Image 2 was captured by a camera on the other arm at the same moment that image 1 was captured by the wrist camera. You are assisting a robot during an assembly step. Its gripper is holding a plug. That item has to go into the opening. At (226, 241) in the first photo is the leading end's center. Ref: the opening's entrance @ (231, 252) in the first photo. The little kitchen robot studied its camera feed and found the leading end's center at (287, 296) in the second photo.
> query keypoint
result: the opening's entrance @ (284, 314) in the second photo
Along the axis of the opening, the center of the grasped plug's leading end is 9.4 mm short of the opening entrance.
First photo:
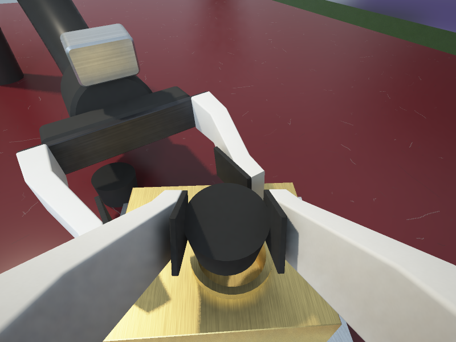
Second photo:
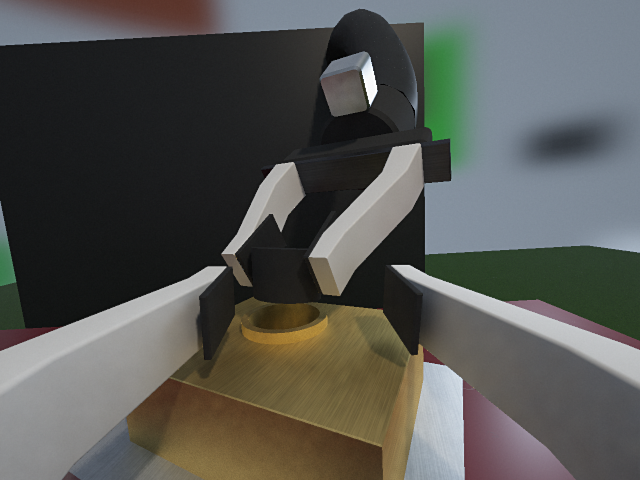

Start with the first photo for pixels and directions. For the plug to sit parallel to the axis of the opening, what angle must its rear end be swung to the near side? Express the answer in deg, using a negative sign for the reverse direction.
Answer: -9
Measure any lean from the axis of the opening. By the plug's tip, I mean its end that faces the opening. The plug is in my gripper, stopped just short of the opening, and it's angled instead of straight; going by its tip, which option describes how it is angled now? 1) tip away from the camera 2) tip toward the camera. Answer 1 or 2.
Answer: 1
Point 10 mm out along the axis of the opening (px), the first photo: (232, 241)
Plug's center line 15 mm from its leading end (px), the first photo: (226, 227)
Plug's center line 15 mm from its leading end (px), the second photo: (288, 265)
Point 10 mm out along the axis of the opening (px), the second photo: (283, 294)
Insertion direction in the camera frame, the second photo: [0.06, 0.99, 0.13]
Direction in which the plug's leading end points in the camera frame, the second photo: [-0.03, 1.00, 0.01]
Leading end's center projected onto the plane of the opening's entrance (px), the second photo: (289, 315)
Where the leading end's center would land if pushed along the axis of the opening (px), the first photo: (226, 252)
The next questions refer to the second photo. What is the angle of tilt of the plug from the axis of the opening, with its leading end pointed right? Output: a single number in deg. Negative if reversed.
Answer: -6
